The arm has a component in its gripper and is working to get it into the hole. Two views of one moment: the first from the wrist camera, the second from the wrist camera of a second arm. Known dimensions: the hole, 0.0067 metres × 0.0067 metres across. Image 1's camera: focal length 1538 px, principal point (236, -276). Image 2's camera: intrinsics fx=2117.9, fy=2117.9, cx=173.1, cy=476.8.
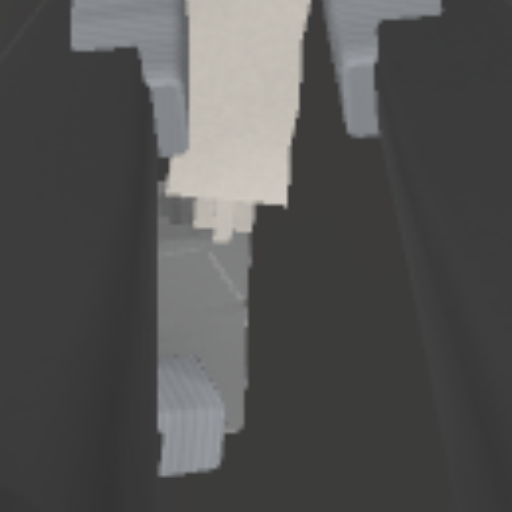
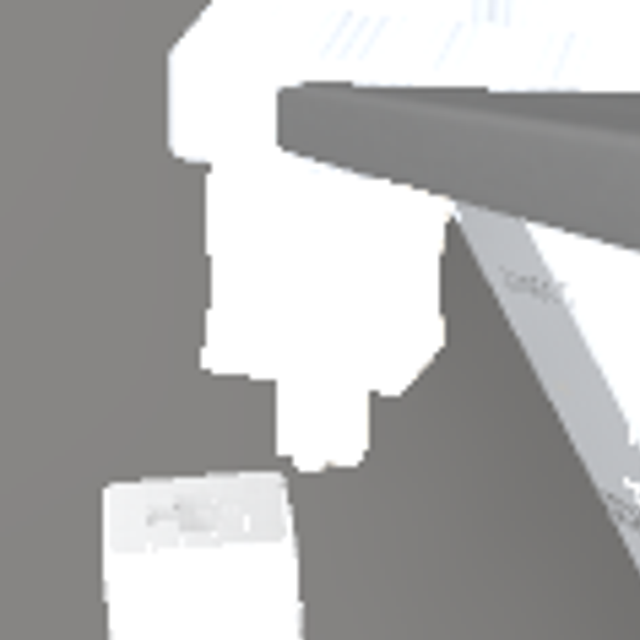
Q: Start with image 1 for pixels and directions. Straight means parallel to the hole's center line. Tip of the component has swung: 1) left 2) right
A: 1
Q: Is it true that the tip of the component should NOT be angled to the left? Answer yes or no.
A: yes
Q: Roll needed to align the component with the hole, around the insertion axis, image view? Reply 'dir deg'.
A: ccw 22
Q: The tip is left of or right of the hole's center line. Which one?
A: Right
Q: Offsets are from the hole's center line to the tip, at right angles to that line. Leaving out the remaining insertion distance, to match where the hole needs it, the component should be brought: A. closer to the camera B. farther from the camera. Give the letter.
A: B
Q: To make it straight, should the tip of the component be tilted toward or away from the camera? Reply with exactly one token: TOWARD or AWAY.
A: TOWARD
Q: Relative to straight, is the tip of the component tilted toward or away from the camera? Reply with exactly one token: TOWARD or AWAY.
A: AWAY
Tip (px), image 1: (222, 225)
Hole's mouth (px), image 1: (173, 208)
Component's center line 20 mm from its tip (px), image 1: (241, 45)
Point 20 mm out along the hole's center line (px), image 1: (177, 29)
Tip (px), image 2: (320, 456)
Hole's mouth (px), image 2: (195, 511)
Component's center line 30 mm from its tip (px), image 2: (338, 20)
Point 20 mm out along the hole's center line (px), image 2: (172, 232)
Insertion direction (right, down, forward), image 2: [0.08, 0.92, 0.39]
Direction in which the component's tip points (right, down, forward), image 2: [-0.02, 0.93, 0.36]
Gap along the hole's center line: 2.4 mm
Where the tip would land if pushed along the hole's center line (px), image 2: (322, 487)
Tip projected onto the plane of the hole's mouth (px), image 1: (222, 247)
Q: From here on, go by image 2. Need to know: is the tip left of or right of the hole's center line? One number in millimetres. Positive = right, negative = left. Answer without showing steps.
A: 8.9
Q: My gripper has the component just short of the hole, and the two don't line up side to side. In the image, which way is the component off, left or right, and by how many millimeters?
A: Right, 8.9 mm
